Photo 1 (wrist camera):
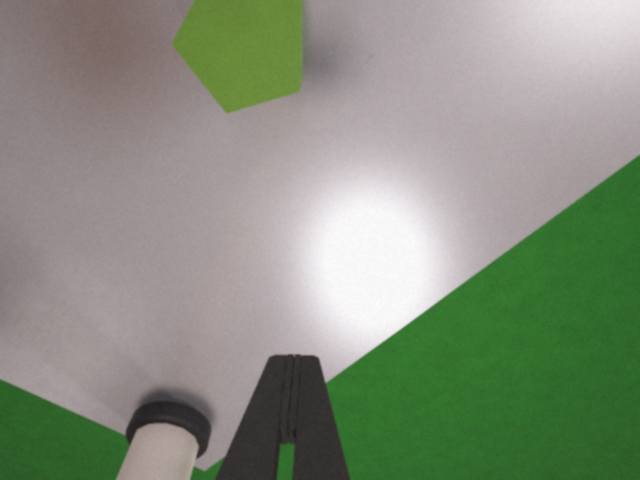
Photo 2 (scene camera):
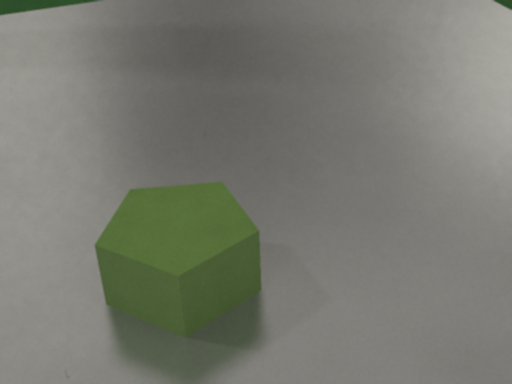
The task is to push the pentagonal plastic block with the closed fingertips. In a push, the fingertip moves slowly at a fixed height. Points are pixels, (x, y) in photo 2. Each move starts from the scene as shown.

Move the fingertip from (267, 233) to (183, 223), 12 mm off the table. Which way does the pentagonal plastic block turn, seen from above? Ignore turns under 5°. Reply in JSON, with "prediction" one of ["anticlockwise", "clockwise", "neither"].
{"prediction": "anticlockwise"}

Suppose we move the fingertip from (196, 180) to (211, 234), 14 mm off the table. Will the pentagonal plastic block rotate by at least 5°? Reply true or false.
true

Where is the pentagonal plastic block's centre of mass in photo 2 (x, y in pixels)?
(180, 252)

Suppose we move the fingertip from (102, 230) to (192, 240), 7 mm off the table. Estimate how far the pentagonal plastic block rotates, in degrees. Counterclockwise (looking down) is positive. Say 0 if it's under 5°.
-28

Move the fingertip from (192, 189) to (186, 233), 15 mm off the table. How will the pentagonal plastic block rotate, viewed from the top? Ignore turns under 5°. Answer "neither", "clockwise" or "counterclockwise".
neither

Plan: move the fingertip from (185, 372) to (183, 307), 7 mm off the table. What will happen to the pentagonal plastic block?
It slides along with almost no turn.

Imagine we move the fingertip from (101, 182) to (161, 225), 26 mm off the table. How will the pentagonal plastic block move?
It slides along with almost no turn.

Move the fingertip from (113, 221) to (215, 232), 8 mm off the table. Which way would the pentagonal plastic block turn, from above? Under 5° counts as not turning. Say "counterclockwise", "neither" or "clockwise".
clockwise

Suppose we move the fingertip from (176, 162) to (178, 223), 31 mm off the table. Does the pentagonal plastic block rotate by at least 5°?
No.
